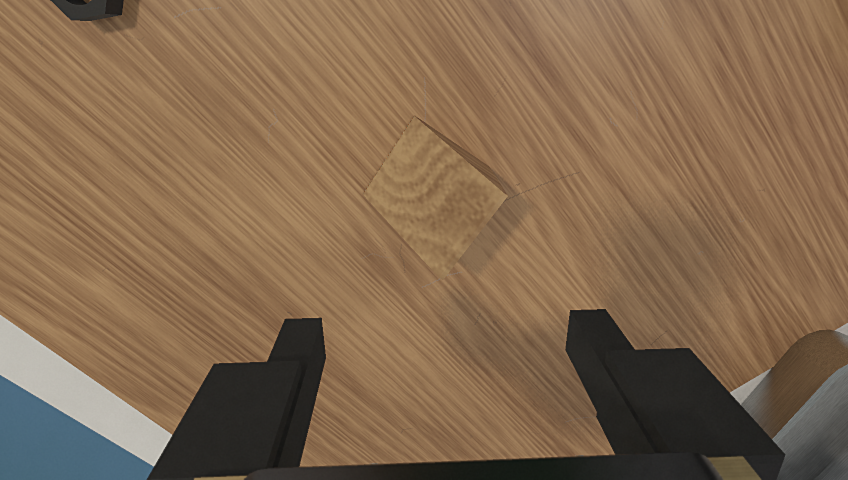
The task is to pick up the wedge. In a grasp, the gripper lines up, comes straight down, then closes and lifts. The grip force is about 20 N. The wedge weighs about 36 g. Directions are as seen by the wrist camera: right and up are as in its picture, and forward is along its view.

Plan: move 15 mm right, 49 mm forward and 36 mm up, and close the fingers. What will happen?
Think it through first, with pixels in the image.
Open fingertips: [386, 222] and [567, 217]
Their height above the table: 60 mm
Way in: clear.
Between the pads: nothing. They close 12 mm short of it.
Answer: The fingers miss it, and close on air.
